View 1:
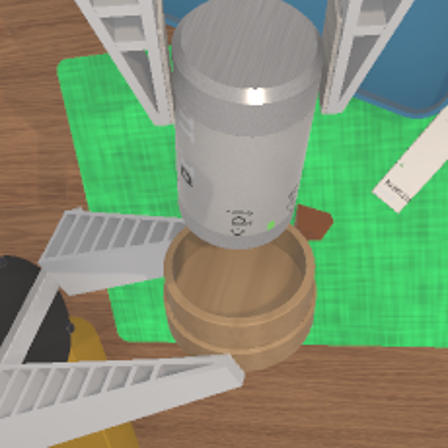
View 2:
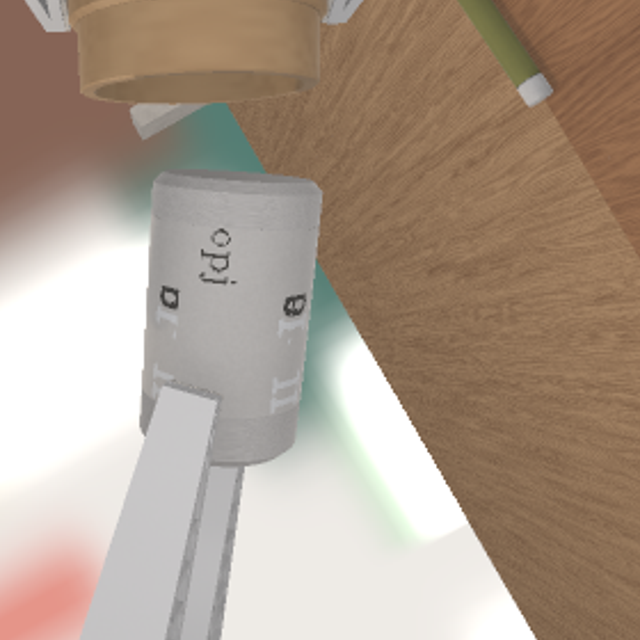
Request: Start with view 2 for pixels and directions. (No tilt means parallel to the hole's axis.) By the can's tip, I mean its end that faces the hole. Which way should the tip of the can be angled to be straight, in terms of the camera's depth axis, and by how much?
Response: Away from the camera, 5°
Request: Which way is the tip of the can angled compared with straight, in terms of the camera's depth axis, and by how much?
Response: Toward the camera, 5°
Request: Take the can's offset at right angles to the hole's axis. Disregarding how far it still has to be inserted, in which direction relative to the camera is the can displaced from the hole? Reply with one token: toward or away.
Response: toward
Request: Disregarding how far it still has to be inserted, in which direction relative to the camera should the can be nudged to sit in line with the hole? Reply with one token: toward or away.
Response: away
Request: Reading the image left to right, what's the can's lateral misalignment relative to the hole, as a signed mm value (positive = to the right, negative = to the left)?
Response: +7.2 mm
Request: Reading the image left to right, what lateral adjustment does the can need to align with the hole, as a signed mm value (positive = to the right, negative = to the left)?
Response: -7.2 mm
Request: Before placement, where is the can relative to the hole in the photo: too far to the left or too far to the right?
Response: It's too far to the right.
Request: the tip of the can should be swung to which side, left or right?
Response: left
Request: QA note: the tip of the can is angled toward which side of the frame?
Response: Right
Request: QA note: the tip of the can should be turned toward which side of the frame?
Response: Left
